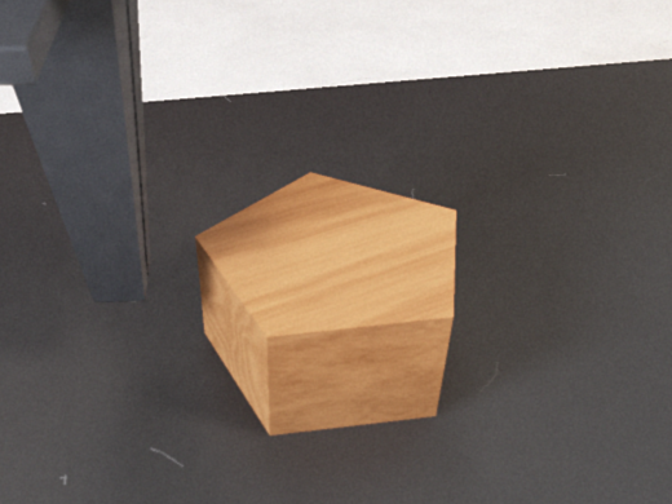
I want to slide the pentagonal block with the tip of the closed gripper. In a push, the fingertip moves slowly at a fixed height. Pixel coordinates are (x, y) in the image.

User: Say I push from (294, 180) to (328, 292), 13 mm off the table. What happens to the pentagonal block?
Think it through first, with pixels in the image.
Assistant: In the image, it goes mostly down.
The center of mass is at (333, 300). Projected to the push's height, it's at (332, 313).
The push's line passes through the center of mass.
Pushing down, through the center of mass, slides it with almost no turn.
Answer: It slides along with almost no turn.
